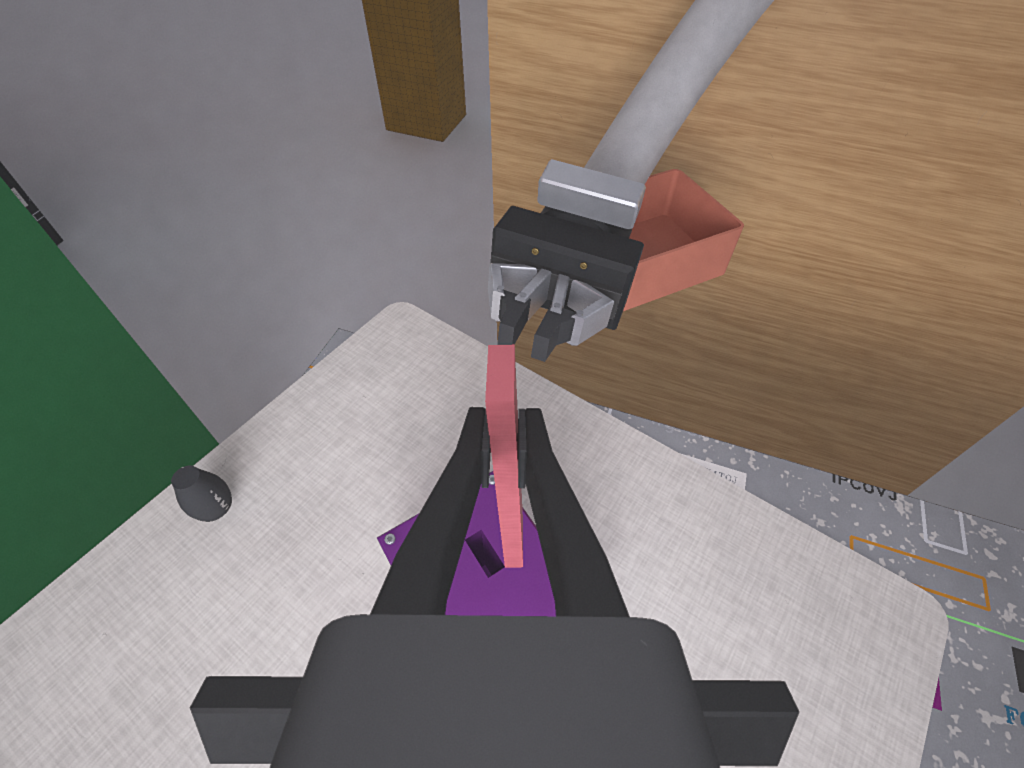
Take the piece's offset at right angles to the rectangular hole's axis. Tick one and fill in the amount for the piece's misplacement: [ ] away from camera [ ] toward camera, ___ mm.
Toward camera, 12 mm
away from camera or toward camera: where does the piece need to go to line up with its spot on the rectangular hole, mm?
away from camera, 12 mm
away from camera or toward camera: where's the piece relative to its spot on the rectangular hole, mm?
toward camera, 12 mm
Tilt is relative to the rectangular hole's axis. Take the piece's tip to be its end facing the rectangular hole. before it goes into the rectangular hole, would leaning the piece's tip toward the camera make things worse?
yes
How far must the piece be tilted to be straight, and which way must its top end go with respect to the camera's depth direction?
3 degrees, top end toward the camera
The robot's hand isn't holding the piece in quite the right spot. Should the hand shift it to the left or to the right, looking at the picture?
It should shift it to the left.
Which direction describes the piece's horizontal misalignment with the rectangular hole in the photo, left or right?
Right
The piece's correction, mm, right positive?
-14 mm
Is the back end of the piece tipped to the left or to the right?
left
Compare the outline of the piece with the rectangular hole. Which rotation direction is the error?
Clockwise
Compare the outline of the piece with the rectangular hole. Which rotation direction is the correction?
Counterclockwise
